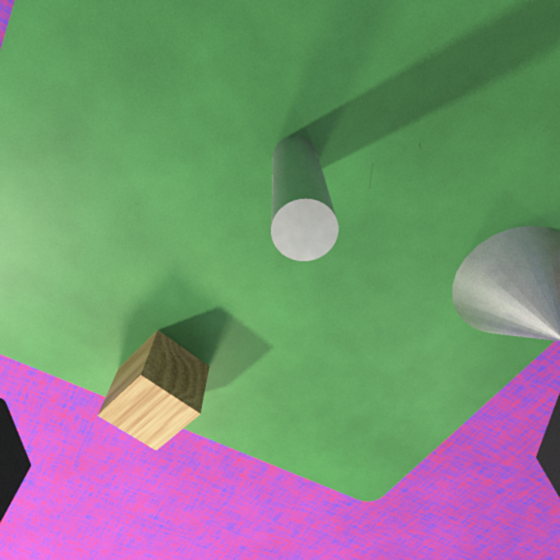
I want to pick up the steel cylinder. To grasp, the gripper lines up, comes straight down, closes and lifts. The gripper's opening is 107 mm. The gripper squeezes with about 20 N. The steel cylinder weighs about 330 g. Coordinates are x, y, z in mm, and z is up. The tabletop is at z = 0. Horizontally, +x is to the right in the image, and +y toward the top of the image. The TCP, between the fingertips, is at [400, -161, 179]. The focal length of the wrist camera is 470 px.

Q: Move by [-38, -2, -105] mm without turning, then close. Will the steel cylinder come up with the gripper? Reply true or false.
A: false

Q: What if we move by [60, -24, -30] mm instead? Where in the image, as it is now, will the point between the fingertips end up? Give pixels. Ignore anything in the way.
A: [491, 408]

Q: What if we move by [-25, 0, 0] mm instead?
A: [162, 429]

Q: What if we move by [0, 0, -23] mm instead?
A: [281, 357]
